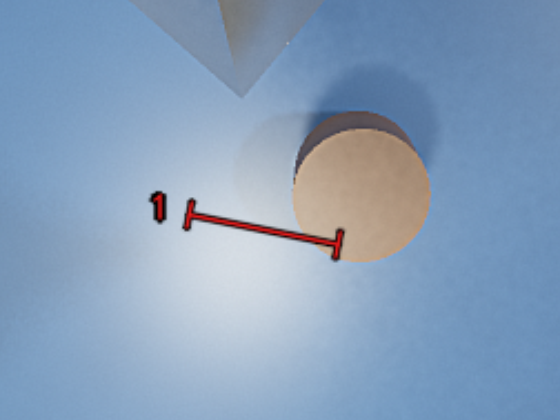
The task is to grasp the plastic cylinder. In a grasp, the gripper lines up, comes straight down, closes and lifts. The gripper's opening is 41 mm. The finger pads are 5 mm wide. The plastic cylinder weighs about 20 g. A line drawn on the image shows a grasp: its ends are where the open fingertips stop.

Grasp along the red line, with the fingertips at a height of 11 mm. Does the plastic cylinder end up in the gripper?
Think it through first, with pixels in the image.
Open fingertips: (189, 214) and (337, 244)
Way in: a finger hits the plastic cylinder at (341, 253).
Answer: No
